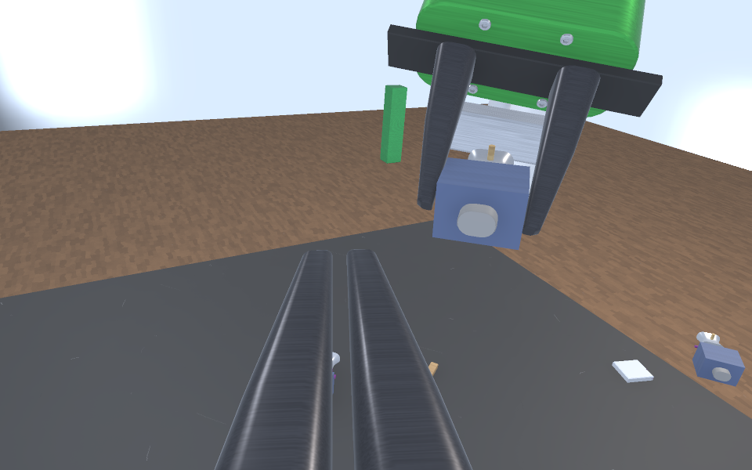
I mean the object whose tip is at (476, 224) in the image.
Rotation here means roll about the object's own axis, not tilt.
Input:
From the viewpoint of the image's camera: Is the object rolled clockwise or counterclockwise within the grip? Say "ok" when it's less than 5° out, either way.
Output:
counterclockwise

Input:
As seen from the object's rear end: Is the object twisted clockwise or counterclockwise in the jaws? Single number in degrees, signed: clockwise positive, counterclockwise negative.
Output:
7.0
